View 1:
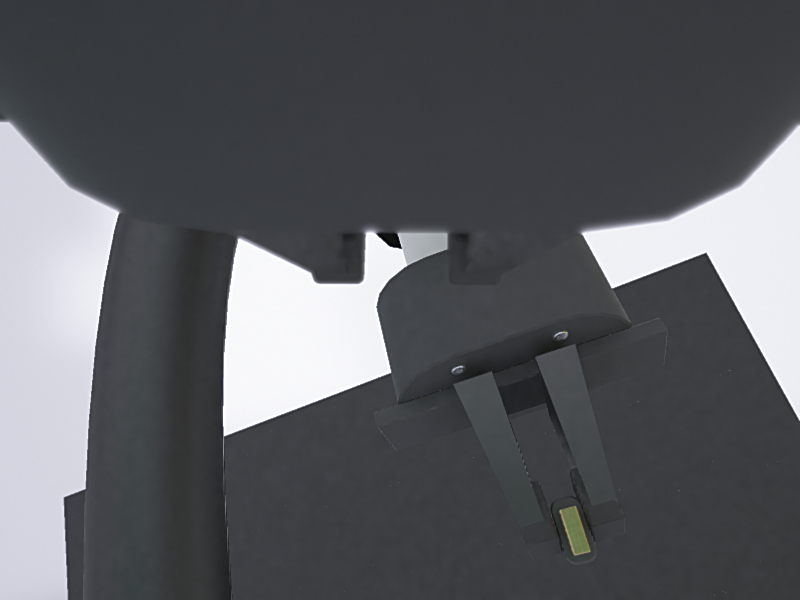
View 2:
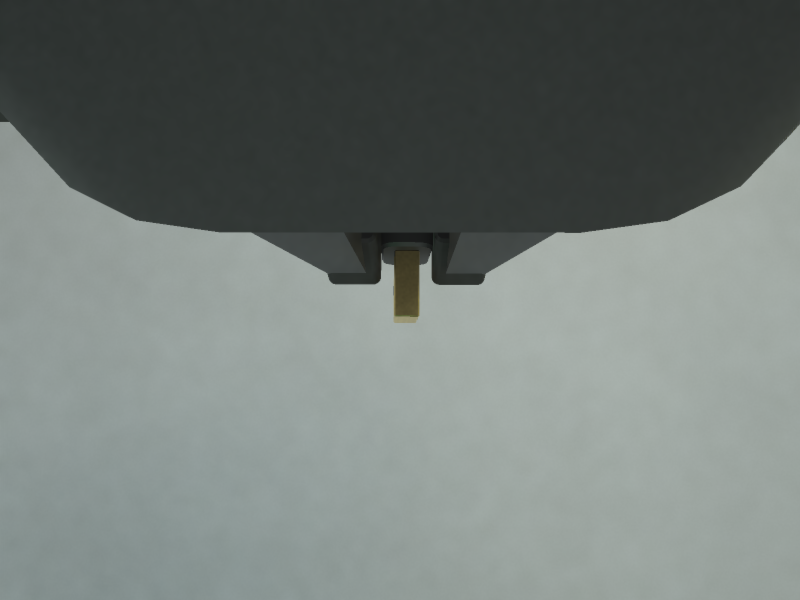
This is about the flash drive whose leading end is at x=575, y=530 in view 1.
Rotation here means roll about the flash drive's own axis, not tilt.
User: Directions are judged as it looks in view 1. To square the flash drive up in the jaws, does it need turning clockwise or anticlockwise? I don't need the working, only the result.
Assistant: anticlockwise

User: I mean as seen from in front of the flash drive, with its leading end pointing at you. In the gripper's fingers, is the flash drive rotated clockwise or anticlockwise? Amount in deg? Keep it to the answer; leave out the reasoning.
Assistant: clockwise, 2°
